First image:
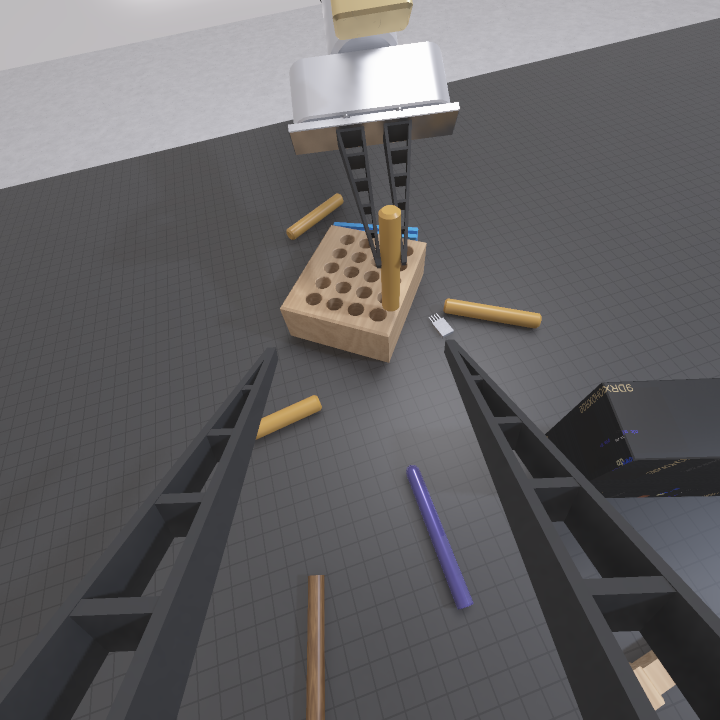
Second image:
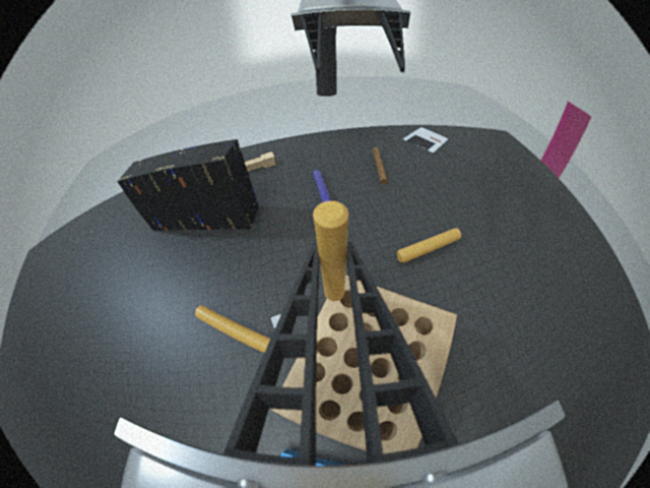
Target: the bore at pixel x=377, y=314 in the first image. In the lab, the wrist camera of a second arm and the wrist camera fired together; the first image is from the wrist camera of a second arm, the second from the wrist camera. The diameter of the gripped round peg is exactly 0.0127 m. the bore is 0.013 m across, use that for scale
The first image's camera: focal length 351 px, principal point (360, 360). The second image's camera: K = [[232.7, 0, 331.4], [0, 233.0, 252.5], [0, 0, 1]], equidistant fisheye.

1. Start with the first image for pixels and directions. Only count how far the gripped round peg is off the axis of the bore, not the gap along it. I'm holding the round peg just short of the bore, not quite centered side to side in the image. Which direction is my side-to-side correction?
Leftward.

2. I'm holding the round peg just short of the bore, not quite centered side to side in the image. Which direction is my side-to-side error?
Rightward.

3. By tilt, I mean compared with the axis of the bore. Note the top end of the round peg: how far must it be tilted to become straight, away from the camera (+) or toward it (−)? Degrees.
-3°

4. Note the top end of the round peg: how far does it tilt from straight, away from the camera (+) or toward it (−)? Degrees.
3°
